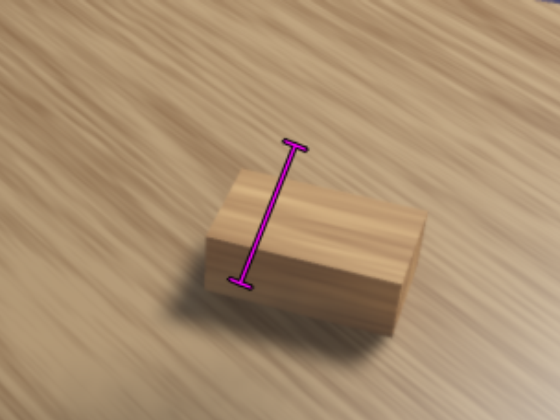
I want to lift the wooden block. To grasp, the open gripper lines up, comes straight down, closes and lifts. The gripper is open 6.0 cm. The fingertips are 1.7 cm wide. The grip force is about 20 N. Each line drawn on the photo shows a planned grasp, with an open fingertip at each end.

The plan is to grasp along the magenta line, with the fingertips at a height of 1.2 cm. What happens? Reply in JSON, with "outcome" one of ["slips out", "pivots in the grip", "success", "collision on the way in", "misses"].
{"outcome": "success"}
